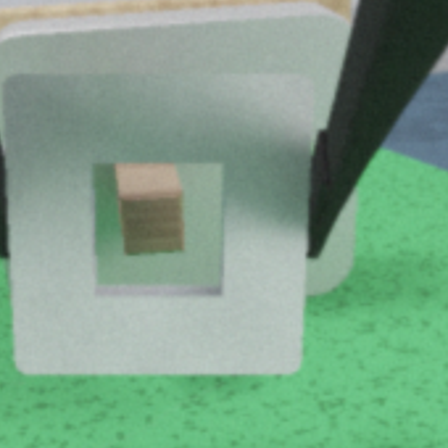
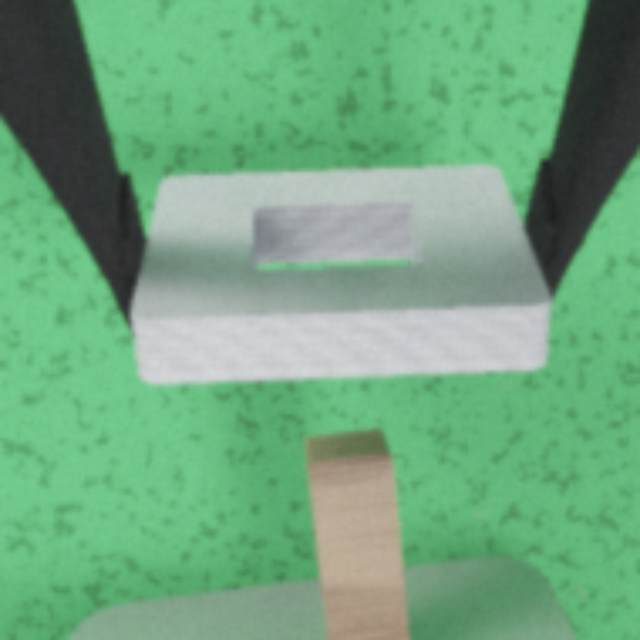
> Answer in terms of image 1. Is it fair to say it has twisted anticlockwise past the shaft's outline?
No
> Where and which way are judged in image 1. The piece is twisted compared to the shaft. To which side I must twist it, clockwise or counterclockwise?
Counterclockwise
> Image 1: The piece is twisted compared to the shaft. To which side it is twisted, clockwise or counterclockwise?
Clockwise
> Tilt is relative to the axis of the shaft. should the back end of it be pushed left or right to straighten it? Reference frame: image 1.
right
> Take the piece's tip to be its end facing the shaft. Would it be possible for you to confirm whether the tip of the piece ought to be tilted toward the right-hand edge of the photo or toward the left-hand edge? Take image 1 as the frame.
It ought to be tilted toward the left-hand edge.
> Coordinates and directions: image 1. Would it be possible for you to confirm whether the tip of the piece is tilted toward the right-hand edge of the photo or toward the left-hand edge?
It is tilted toward the right-hand edge.
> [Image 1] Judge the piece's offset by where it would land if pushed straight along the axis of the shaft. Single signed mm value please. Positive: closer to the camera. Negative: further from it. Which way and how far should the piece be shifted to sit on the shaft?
-8
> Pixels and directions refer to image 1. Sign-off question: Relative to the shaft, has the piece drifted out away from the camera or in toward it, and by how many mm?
In toward the camera, 8 mm
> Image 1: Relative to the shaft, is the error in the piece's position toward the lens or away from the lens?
Toward the lens
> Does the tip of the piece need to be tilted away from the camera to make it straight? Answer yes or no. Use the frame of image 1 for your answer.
no
